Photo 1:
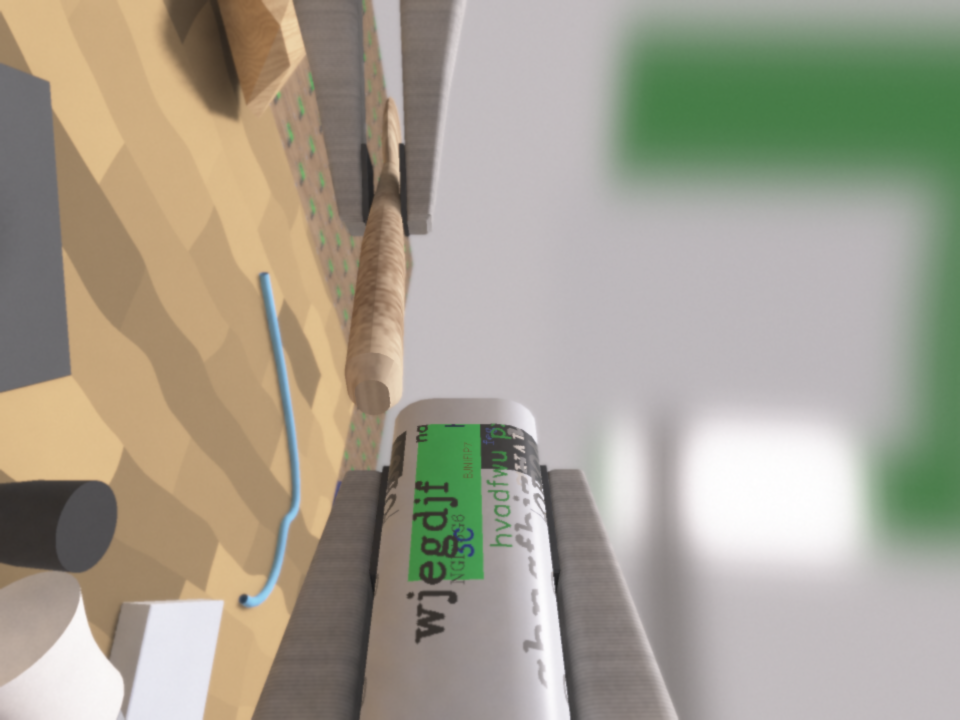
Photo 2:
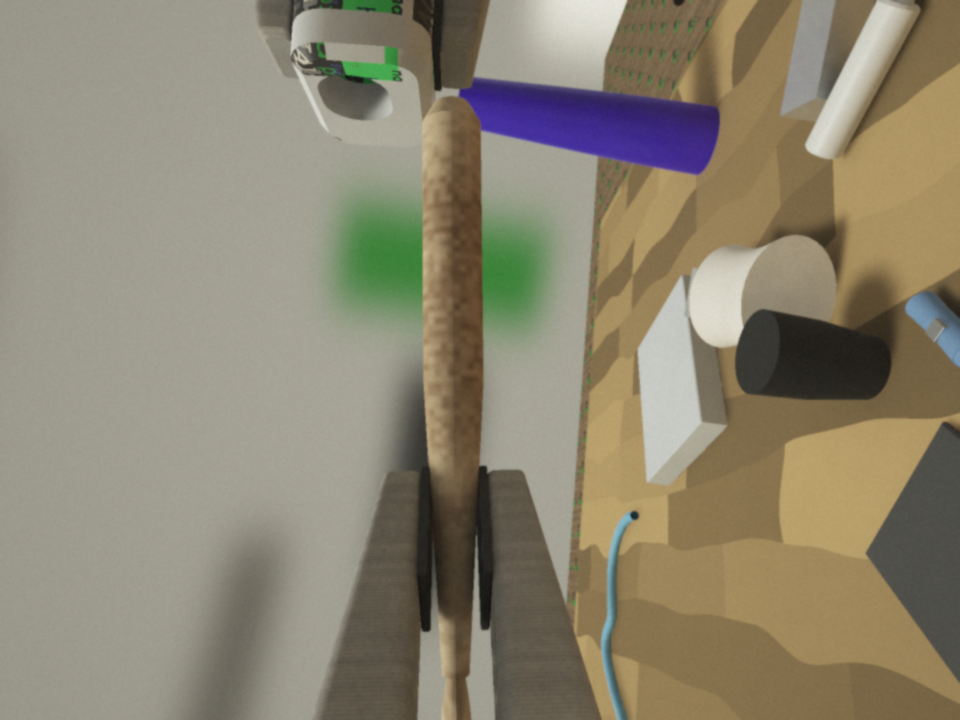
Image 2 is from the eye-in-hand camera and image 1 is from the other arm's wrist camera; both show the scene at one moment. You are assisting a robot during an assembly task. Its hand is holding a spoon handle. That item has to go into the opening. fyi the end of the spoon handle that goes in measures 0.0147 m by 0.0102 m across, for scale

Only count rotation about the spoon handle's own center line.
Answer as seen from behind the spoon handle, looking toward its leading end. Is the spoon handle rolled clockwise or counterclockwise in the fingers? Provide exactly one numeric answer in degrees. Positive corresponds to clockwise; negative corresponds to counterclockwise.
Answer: 0
